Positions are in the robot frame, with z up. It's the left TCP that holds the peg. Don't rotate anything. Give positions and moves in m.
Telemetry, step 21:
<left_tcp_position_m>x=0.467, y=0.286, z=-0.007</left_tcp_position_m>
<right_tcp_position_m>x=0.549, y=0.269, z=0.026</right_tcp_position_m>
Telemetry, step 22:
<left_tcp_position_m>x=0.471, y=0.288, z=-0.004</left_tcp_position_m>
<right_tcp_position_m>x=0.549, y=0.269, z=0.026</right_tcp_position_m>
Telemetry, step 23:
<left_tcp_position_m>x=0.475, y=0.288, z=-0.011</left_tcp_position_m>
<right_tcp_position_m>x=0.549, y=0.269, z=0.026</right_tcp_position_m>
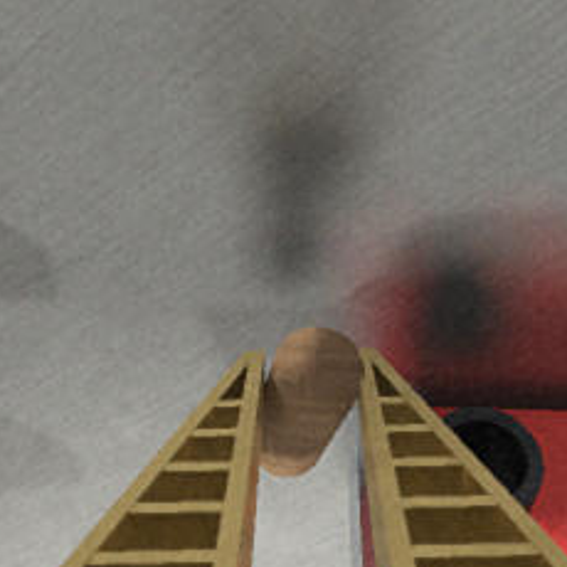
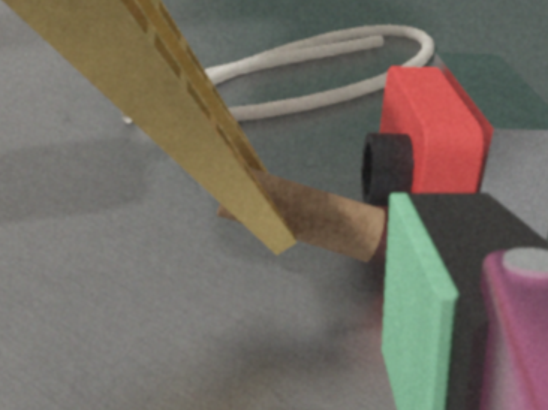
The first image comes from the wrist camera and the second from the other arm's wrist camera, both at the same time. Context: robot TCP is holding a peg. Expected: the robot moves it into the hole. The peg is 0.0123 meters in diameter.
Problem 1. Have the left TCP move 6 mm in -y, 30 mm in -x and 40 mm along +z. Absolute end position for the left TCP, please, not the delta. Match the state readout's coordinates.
x=0.445, y=0.282, z=0.029
